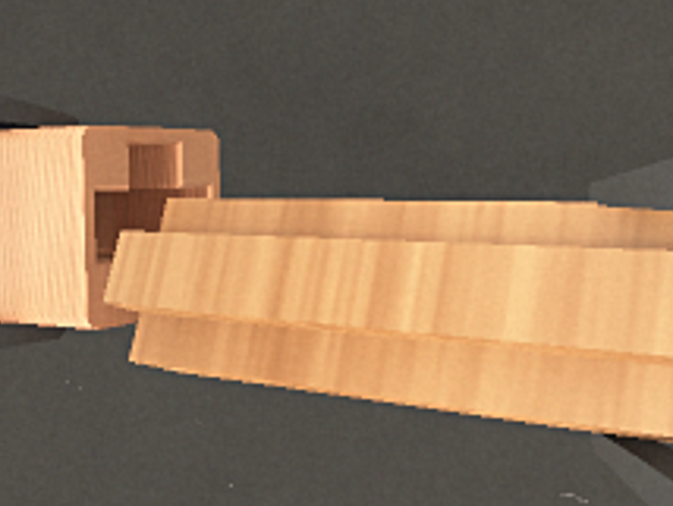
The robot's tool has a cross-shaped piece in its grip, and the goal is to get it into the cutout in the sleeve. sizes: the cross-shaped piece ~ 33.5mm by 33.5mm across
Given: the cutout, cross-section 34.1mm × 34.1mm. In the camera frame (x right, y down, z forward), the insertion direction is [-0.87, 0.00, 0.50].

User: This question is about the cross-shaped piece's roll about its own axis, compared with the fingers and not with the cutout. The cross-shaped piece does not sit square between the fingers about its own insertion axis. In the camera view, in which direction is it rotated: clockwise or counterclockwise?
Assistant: Clockwise

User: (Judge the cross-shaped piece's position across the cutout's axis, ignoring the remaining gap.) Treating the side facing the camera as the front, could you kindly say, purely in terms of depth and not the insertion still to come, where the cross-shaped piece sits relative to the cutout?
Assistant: In front of it

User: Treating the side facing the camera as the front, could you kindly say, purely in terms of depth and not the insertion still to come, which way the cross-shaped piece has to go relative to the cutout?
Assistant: Toward the back

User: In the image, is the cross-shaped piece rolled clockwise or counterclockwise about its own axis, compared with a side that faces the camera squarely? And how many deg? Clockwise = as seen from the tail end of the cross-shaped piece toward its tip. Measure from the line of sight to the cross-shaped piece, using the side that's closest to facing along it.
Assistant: 10 deg clockwise

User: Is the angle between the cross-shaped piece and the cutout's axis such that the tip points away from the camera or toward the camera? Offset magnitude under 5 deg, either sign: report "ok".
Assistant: ok

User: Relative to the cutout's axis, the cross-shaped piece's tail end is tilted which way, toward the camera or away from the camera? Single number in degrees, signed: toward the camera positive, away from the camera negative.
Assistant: 4

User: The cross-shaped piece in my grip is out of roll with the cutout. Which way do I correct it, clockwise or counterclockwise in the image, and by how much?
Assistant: Counterclockwise, by 19°.

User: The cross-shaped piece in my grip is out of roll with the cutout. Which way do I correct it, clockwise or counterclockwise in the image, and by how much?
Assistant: Counterclockwise, by 19°.

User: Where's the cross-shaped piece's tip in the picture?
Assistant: (169, 285)

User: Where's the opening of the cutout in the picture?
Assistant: (158, 223)

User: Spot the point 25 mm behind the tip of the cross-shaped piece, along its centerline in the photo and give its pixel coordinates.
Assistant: (260, 292)

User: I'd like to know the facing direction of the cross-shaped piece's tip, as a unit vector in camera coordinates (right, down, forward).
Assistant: [-0.83, -0.01, 0.55]

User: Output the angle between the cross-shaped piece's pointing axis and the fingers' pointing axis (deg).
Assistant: 43

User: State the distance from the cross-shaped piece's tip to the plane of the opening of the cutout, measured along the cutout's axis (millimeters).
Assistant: 8.0

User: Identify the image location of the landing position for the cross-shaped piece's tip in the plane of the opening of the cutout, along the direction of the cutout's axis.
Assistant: (140, 284)

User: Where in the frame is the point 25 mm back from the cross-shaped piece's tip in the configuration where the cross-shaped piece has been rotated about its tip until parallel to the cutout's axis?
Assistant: (266, 290)
